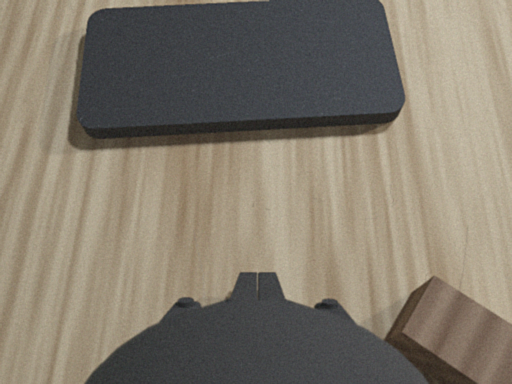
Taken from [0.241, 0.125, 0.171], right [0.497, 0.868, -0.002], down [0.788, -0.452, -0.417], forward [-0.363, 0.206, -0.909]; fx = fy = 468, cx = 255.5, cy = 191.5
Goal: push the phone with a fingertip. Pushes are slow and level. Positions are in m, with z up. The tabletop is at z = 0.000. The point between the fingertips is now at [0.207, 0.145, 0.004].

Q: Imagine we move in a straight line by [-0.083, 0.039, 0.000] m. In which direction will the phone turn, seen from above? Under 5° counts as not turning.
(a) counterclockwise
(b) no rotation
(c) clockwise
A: b

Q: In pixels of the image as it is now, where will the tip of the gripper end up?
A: [239, 80]
